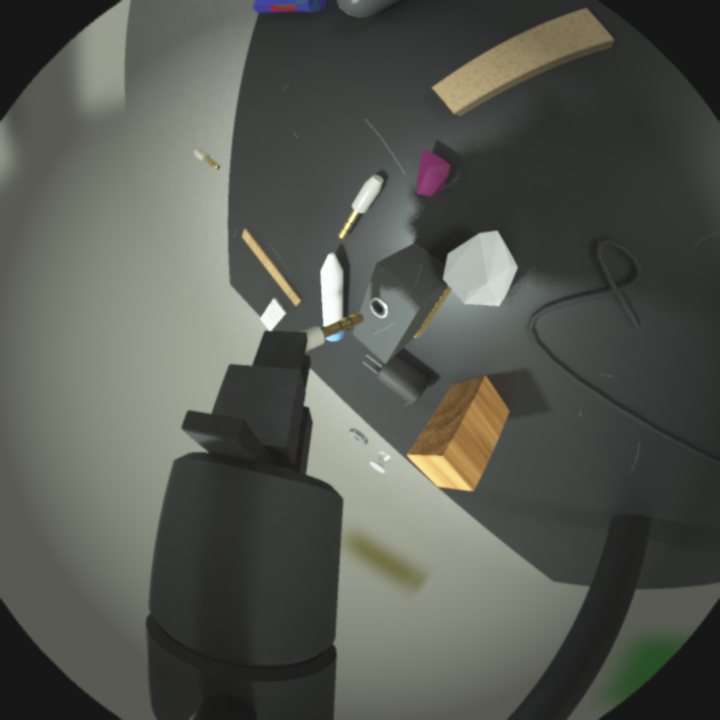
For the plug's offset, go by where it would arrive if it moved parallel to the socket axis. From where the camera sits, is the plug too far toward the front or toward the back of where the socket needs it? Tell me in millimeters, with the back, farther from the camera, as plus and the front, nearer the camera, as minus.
+5.6 mm

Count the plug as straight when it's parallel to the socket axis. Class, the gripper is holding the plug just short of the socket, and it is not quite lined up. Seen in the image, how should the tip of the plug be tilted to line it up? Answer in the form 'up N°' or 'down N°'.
up 11°

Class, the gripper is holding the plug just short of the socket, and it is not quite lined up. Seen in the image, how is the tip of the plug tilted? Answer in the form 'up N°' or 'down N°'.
down 11°
